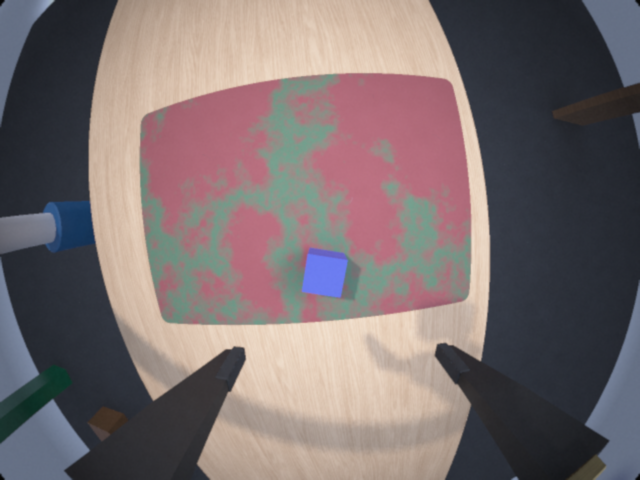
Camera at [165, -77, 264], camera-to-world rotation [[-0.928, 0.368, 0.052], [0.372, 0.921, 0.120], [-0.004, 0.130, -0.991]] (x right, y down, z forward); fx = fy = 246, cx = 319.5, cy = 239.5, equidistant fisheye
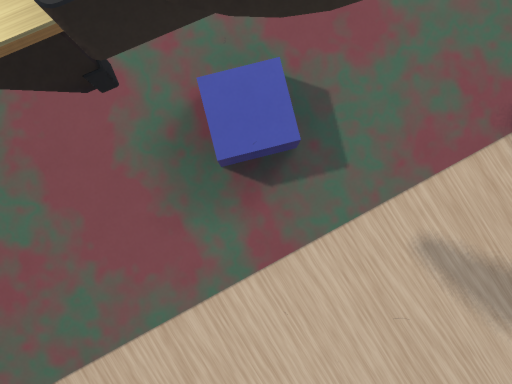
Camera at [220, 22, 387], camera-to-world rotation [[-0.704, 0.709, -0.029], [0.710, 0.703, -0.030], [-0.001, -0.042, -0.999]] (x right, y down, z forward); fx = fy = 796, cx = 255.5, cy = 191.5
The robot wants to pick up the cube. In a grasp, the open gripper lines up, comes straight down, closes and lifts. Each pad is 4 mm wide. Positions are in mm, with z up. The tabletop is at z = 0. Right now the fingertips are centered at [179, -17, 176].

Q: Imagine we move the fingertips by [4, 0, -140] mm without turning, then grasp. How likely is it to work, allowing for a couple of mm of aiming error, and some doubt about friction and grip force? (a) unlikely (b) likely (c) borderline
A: c

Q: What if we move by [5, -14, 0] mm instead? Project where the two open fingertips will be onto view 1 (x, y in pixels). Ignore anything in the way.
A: [221, 329] and [420, 330]

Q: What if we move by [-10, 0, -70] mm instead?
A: [286, 292] and [406, 291]

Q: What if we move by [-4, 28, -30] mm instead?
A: [288, 361] and [429, 355]

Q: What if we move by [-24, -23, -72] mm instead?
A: [292, 254] and [414, 254]
